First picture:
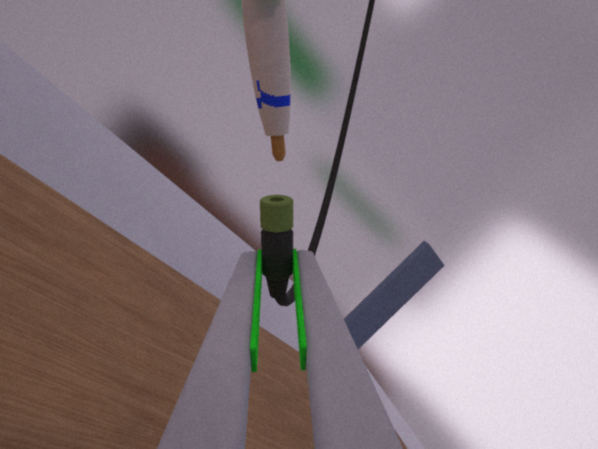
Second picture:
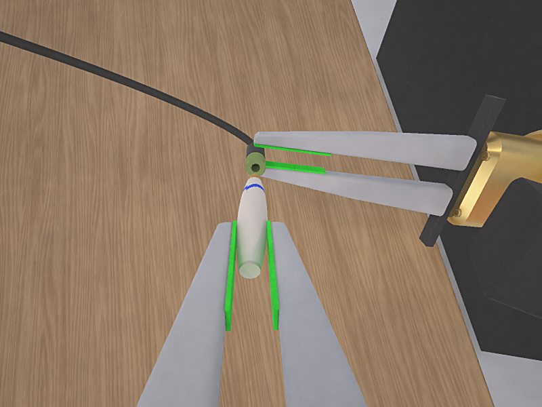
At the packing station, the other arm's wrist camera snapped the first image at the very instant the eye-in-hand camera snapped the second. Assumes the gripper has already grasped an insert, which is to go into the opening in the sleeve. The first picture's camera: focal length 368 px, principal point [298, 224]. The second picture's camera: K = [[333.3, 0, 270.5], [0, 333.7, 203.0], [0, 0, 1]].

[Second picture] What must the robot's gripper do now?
Swing the insert's tail end 5° to the near side, pivoting on its tip. Move the insert 1.0 mm to the far side. Then slide it straight in.
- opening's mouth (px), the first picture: [276, 199]
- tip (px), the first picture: [279, 160]
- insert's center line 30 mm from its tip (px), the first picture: [266, 33]
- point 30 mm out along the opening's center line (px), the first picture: [275, 80]
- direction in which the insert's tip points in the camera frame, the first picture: [0.08, 0.93, 0.36]
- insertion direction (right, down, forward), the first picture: [-0.01, 0.93, 0.36]
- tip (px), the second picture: [254, 175]
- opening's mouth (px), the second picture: [255, 168]
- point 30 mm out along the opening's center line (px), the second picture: [255, 199]
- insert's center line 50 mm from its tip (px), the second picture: [250, 258]
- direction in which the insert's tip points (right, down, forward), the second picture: [-0.02, -0.56, 0.83]
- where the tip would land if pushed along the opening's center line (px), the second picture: [254, 165]
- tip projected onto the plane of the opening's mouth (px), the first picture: [280, 198]
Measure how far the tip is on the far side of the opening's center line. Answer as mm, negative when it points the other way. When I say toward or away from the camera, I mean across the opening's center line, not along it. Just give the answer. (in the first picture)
0.5
